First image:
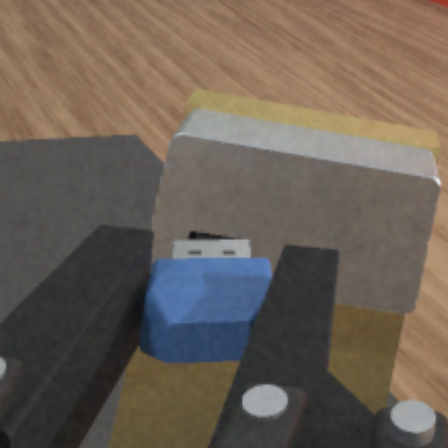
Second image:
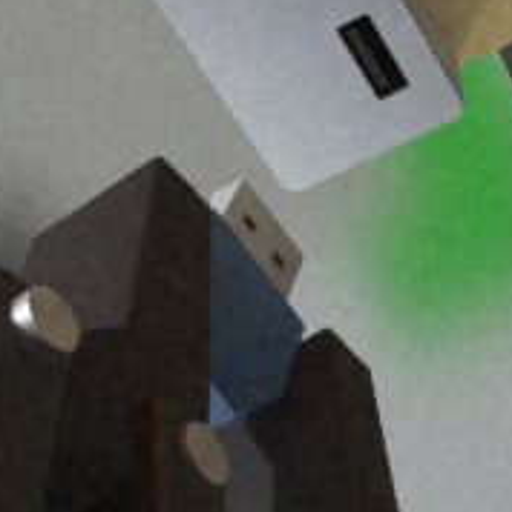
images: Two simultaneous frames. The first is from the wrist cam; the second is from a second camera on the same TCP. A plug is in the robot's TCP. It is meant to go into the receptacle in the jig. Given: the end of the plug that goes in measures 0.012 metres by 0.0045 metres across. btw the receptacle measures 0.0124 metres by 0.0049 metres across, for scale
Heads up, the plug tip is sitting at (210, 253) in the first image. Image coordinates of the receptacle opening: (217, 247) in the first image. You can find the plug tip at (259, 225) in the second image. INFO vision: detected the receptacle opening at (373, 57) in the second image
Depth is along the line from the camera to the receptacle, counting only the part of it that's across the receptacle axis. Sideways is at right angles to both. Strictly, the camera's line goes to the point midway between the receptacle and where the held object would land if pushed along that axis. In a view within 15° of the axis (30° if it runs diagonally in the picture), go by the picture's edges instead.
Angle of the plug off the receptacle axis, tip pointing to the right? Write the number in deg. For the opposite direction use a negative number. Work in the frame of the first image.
-7
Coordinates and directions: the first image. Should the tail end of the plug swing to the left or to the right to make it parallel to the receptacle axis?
left
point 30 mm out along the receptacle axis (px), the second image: (374, 173)
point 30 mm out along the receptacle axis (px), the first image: (187, 331)
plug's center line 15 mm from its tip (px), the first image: (209, 292)
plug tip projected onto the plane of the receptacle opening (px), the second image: (278, 96)
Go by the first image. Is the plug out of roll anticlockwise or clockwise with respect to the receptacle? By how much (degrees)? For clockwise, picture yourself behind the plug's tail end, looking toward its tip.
6° anticlockwise
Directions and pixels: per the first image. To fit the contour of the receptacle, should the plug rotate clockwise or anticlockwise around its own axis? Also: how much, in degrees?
6° clockwise
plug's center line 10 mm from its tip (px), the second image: (237, 270)
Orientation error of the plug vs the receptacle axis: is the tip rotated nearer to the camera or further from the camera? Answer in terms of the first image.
further
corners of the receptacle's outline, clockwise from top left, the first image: (189, 230), (251, 240), (246, 264), (184, 254)
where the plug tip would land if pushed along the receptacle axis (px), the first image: (239, 178)
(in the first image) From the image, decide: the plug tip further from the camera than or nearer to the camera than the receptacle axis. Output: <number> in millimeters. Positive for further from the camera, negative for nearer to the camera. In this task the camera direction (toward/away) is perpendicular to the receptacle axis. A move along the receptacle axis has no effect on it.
-14.2
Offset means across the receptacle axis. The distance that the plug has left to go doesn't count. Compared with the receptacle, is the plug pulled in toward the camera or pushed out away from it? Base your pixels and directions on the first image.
Pulled in
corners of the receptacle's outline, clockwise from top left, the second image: (334, 28), (367, 12), (411, 86), (379, 101)
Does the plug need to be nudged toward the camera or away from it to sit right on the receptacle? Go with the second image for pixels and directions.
Toward it
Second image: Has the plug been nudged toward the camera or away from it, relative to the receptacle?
Away from it
